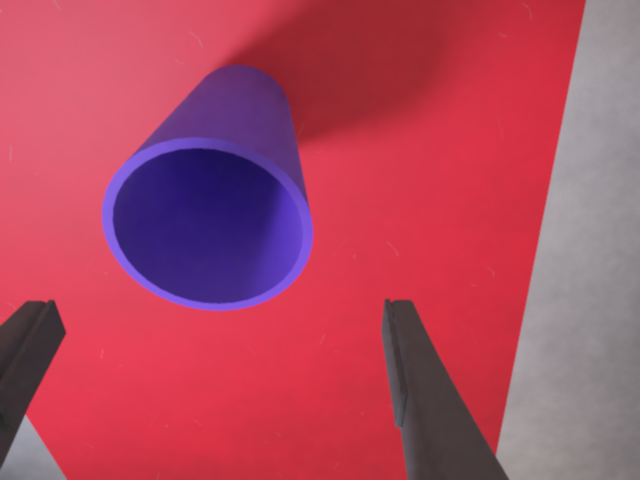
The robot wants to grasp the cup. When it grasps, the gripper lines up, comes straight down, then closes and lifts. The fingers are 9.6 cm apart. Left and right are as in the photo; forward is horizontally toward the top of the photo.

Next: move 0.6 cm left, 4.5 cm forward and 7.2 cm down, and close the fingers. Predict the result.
It slips out as the fingers close.
